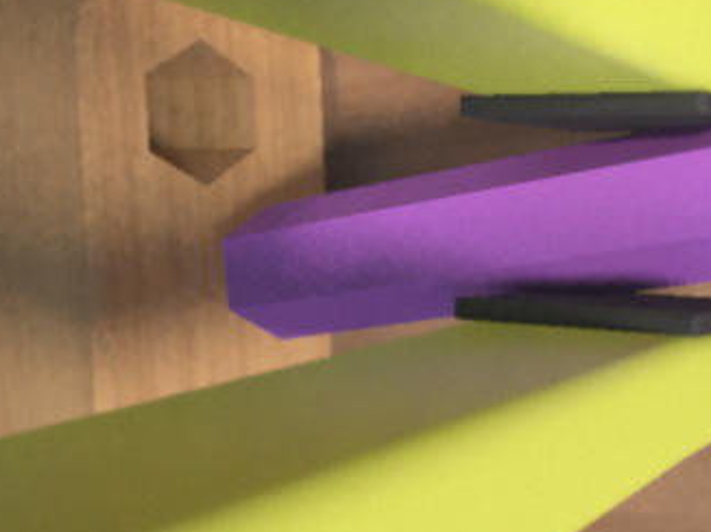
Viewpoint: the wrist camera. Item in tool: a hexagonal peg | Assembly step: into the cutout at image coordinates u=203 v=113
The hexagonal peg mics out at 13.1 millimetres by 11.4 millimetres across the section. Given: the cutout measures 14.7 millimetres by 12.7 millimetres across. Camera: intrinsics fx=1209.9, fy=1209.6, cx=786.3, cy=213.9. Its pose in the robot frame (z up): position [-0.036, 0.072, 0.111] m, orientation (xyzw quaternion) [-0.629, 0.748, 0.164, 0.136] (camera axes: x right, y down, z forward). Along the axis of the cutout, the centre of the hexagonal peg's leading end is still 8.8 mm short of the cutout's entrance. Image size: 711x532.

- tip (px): [274, 272]
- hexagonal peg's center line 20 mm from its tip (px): [435, 245]
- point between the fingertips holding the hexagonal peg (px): [676, 213]
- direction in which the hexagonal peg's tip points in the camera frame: [-0.90, 0.14, 0.41]
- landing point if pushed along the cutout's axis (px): [209, 268]
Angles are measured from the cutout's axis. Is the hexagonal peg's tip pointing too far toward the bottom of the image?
Yes
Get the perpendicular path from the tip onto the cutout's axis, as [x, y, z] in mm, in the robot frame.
[15.3, -2.8, -0.2]
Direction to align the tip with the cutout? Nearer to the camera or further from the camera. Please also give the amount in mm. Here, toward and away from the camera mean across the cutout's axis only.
1.0 mm nearer
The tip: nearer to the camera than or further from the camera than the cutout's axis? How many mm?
1.0 mm further
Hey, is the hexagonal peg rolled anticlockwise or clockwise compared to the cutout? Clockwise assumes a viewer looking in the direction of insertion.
clockwise
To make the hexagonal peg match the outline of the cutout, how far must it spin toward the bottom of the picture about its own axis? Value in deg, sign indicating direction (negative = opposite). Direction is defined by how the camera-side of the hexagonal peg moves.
5
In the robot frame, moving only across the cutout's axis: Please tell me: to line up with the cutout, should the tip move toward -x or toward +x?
+x
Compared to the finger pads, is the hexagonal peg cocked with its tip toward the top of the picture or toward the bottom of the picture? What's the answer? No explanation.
down
